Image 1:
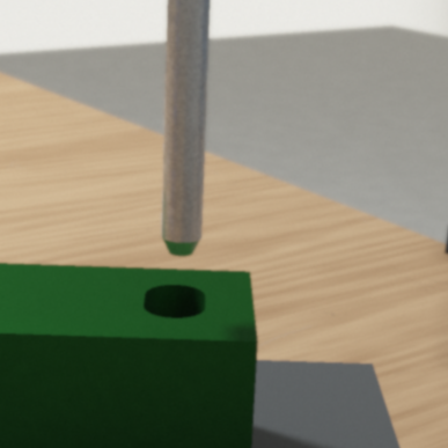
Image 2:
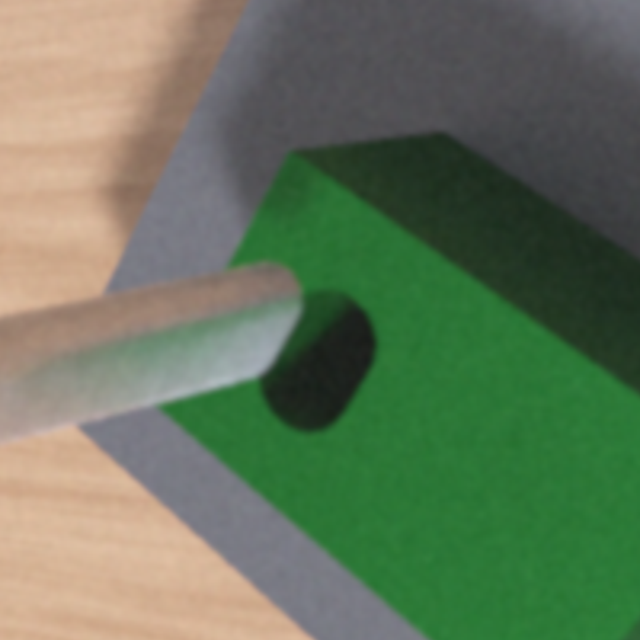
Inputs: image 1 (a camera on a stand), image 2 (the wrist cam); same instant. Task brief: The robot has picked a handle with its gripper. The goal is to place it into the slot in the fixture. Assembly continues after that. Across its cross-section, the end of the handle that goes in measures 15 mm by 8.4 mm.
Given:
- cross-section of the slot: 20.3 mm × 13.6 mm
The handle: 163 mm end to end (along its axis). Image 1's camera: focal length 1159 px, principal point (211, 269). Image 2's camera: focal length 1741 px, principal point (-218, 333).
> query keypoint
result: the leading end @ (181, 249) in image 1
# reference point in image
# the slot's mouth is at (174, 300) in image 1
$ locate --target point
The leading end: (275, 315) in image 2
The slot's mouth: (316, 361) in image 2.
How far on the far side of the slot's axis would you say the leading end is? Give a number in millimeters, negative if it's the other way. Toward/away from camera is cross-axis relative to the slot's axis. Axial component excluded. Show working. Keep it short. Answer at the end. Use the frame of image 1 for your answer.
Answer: Image 1: leading end at (181, 249), slot at (174, 300)
Image 2: leading end at (275, 315), slot at (316, 361)
Let g be the gap along the axis, d the offset away from image 1's camera, and s the offset to the right in image 1
s ≈ 1.0 mm
In image 1 it looks 10.9 mm out along the axis: 0.93 g + 0.37 d = 10.9
In image 2 it looks -6.6 mm across the axis (down is positive): 0.64 d - 0.77 s = -6.6
Solving: g = 15.3 mm, d = -9.1 mm
Final answer: -9.1
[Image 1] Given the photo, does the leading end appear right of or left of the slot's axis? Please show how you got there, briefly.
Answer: Leading end at (181, 249), slot at (174, 300)
Gap along the axis ≈ 15.3 mm
Pushed straight in, it lands at (179, 316)
Its miss has a component of 4.7 px right
Scale that way ≈ 4.58 px/mm
Offset = 4.7 / 4.58 = 1.0 mm
Final answer: Right
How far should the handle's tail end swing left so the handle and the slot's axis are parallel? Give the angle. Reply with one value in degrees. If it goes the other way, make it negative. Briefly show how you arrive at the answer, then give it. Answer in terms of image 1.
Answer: Leading end at (181, 249)
30 mm back along its center line: (185, 108)
If it were straight, that would be at (185, 108)
The difference has a component of 0.0 px right
At about 4.96 px/mm, that's 0.0 / 4.96 = 0.0 mm
Its tail end leans asin(0.0 / 30) = 0° that way
Final answer: 0
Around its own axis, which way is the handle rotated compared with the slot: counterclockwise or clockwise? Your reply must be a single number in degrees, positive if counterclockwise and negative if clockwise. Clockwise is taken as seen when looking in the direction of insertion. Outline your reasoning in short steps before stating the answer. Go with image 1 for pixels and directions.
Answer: Across its leading end, its midline runs from (169, 248) to (193, 249)
Matched to the slot, that would run from (169, 248) to (193, 249)
So it's rolled about 0°
Final answer: 0
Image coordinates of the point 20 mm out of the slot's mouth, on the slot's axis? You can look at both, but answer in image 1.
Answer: (177, 214)
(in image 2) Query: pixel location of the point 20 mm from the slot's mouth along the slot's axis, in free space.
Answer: (227, 385)
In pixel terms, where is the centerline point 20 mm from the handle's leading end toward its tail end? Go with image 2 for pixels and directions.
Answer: (178, 338)
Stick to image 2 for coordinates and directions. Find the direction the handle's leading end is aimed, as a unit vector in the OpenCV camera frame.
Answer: [0.74, -0.14, 0.66]
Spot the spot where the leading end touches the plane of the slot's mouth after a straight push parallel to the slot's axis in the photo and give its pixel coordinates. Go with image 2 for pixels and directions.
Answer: (342, 299)
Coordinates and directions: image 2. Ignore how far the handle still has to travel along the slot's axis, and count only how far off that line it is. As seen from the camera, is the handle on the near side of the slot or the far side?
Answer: near
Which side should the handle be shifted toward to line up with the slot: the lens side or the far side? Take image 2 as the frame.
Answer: the far side
